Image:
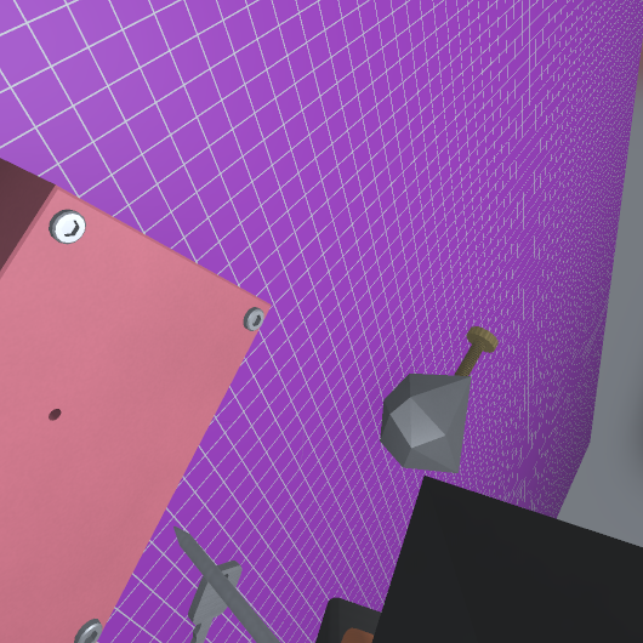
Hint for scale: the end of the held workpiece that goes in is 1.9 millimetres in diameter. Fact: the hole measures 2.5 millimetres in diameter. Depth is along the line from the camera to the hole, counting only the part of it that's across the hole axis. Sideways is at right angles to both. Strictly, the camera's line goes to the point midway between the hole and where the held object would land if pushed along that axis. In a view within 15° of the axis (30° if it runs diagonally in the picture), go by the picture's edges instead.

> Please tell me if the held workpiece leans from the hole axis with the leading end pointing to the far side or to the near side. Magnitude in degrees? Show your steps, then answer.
Leading end at (174, 526)
10 mm back along its center line: (214, 576)
If it were straight, that would be at (218, 574)
The difference has a component of 1.9 px to the near side
At about 3.86 px/mm, that's 1.9 / 3.86 = 0.5 mm
Its rear end leans asin(0.5 / 10) = 3° that way, so its leading end points to the far side
Final answer: far side, 3°

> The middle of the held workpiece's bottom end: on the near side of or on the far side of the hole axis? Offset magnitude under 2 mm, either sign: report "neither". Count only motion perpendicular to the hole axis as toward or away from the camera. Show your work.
Leading end at (174, 526), hole at (54, 414)
Gap along the axis ≈ 40.8 mm
Pushed straight in, it lands at (50, 394)
Its miss has a component of 17.7 px to the near side
Scale that way ≈ 3.93 px/mm
Offset = 17.7 / 3.93 = 4.5 mm
Final answer: near side

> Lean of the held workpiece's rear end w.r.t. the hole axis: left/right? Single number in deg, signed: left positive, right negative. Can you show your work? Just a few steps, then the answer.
Leading end at (174, 526)
10 mm back along its center line: (214, 576)
If it were straight, that would be at (218, 574)
The difference has a component of 4.4 px left
At about 8.96 px/mm, that's 4.4 / 8.96 = 0.5 mm
Its rear end leans asin(0.5 / 10) = 3° that way, so its leading end points right
Final answer: +3
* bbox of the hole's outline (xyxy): [48, 408, 61, 420]
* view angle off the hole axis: 41°
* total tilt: 4°
